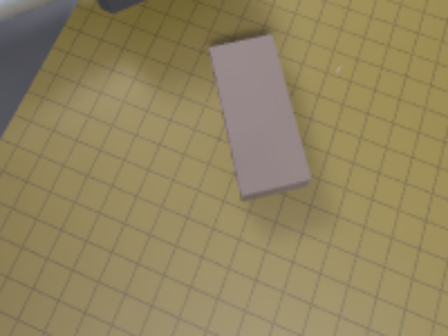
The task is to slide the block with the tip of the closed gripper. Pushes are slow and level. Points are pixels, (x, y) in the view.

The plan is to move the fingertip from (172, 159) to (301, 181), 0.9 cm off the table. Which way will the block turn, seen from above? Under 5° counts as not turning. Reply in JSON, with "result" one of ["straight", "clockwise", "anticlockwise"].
{"result": "anticlockwise"}
